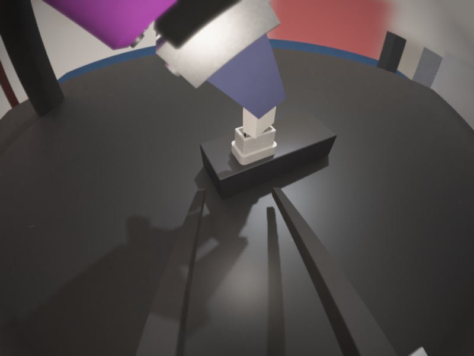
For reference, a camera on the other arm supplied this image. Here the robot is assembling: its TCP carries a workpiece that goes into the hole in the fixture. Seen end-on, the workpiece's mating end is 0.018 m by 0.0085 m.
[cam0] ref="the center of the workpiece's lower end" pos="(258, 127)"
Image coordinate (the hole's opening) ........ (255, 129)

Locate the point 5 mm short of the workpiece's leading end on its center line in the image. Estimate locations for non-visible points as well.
(259, 120)
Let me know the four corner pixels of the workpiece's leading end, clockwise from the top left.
(242, 132), (262, 117), (273, 123), (255, 139)
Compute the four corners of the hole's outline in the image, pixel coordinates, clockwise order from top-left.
(237, 129), (264, 121), (272, 129), (245, 137)
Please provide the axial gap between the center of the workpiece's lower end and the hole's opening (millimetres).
2 mm
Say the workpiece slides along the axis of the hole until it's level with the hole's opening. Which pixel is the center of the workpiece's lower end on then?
(258, 130)
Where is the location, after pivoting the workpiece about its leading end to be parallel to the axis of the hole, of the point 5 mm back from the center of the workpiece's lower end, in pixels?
(259, 120)
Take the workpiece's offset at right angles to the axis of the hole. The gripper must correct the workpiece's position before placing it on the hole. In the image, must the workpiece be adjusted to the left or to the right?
To the left
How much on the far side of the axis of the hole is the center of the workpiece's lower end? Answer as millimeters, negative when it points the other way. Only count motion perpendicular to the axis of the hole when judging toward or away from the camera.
-1
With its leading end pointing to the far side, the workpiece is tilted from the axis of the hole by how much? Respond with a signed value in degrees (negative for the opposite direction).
4
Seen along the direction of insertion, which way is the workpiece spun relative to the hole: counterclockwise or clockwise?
It's spun counterclockwise.
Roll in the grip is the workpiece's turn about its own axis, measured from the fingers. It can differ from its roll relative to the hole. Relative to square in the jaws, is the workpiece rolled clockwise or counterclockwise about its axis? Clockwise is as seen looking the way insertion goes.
counterclockwise
